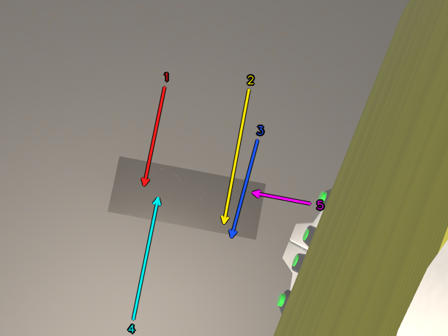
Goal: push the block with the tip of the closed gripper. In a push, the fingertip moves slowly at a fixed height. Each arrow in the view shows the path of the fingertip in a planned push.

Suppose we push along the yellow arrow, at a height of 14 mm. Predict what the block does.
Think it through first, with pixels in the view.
The push goes from [248, 89] to [223, 222].
In the view, it goes mostly down.
The center of mass is at [189, 198].
The push's line passes right of the center of mass.
Pushing down, right of the center of mass, turns it clockwise.
Answer: It slides, and turns clockwise by about 45° (seen from above).
